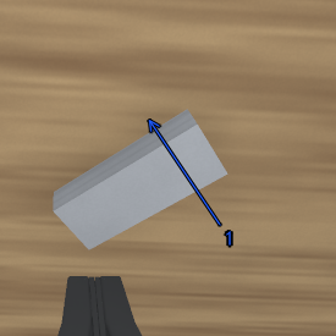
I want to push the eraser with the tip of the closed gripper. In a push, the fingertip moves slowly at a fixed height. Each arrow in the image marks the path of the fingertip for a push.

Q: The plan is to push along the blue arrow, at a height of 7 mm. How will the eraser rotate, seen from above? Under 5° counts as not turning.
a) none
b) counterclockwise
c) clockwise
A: b
